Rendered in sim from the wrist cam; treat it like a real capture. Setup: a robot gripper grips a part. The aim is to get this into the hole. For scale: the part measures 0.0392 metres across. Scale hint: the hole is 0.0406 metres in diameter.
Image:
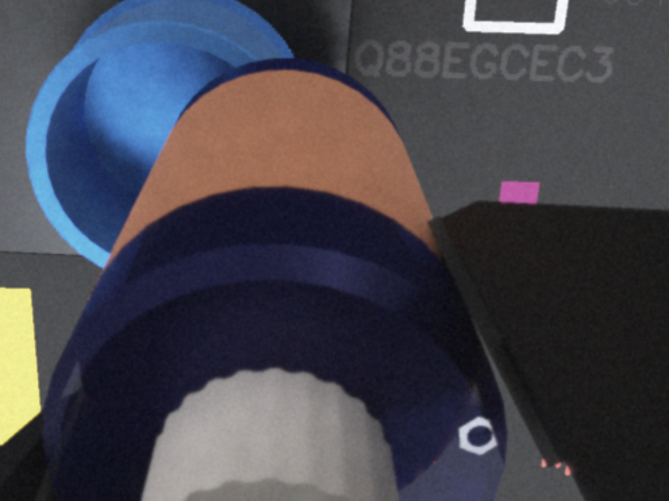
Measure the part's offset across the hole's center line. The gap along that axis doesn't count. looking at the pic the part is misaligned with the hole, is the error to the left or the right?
to the right
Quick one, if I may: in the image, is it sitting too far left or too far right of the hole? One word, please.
right
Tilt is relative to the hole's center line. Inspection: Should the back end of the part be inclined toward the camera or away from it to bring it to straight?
The back end should be inclined 2° toward the camera.
